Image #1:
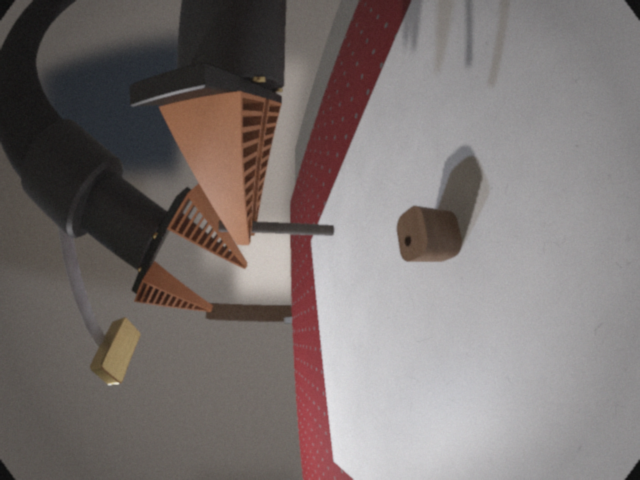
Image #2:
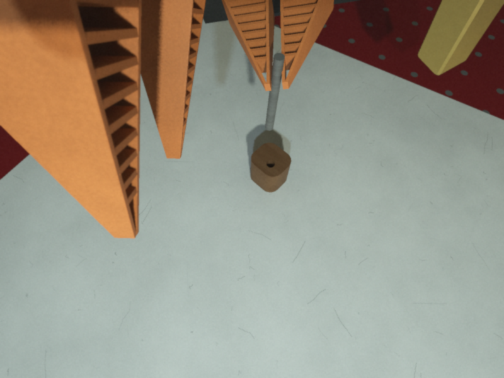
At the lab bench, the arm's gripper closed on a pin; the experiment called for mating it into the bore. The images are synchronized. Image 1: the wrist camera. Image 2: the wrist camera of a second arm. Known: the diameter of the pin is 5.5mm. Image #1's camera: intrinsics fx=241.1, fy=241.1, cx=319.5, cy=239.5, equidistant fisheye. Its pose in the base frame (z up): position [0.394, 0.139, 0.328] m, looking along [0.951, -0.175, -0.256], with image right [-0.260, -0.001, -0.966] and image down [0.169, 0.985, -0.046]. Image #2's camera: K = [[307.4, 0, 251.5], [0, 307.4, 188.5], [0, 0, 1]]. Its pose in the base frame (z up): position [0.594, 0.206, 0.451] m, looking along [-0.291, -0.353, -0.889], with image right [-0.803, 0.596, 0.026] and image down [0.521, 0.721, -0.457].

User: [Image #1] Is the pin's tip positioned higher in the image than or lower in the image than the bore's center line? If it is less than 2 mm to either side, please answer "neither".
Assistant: Higher
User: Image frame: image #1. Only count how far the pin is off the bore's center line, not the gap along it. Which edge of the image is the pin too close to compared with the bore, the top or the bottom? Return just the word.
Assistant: top
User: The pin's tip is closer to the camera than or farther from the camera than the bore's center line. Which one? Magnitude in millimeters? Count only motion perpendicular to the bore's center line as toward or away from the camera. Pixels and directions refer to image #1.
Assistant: 3.4 mm farther
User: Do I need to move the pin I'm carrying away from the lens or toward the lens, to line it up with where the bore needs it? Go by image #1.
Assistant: I need to move it toward the lens.
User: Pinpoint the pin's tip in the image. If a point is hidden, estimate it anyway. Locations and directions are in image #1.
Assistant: (332, 230)
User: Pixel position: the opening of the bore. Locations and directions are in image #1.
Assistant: (407, 240)
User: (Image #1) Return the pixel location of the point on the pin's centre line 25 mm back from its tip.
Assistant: (282, 228)
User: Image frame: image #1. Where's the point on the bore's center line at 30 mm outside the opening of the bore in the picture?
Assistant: (359, 238)
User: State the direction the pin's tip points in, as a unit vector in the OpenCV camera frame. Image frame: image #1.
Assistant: [0.96, 0.03, 0.27]
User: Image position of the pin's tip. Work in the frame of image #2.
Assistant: (269, 127)
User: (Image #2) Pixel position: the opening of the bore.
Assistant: (270, 163)
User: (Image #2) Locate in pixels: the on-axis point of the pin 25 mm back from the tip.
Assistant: (273, 99)
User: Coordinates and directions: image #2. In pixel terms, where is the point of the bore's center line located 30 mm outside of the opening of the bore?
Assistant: (274, 140)
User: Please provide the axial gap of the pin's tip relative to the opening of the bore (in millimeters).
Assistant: 43.1
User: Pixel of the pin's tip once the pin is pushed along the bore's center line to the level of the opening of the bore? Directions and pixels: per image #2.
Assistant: (264, 162)
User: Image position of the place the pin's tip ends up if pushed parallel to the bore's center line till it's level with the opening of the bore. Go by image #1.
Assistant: (404, 235)
